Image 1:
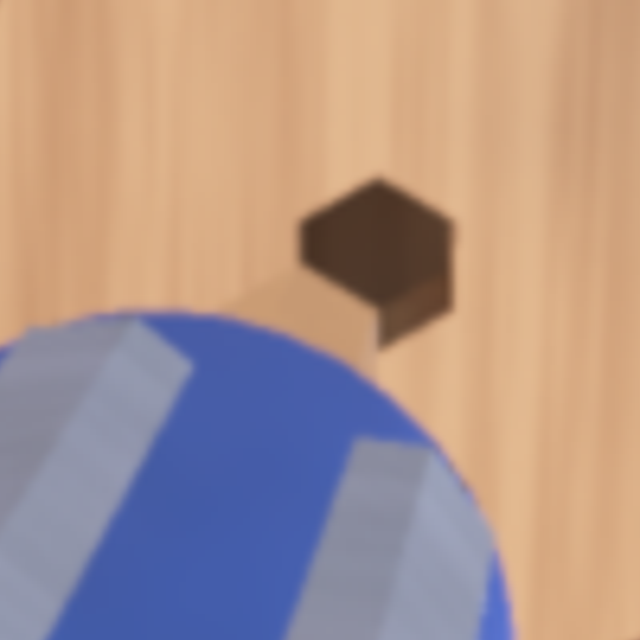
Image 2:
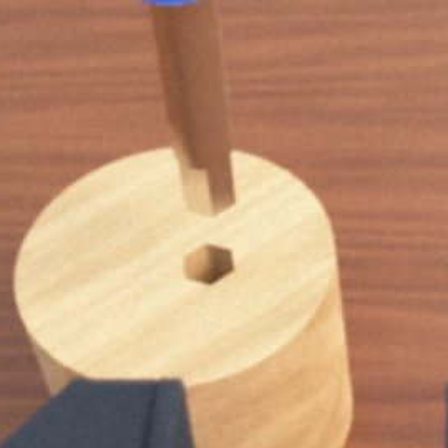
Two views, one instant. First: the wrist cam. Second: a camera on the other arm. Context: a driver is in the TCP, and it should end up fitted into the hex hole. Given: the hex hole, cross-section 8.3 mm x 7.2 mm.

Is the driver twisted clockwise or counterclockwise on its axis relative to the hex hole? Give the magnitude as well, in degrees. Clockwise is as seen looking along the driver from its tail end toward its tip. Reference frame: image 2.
0°
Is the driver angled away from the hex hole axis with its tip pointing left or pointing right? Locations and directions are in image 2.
Left
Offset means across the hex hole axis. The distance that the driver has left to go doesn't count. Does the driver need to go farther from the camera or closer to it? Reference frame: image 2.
Farther from the camera, by 2.9 mm.
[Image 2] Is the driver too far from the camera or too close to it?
Too close to the camera, by 2.9 mm.
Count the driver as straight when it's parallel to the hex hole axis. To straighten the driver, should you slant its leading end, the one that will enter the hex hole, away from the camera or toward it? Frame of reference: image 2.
toward
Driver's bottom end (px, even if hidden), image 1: x=298, y=352
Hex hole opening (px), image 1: x=376, y=265
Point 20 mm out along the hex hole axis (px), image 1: x=382, y=363
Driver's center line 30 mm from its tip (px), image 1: x=217, y=538
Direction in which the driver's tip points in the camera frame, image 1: [0.12, -0.37, 0.92]
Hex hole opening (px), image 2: x=208, y=264
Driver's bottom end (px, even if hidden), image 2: x=209, y=198
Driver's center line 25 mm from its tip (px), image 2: x=191, y=60
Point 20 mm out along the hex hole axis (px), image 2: x=186, y=161
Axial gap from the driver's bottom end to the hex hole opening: 15.6 mm
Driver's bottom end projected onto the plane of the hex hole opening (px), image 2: x=225, y=275
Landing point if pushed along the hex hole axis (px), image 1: x=300, y=277
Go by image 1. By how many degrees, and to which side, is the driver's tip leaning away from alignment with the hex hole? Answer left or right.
5 degrees, right
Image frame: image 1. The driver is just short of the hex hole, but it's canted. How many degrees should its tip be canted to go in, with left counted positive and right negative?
+5°
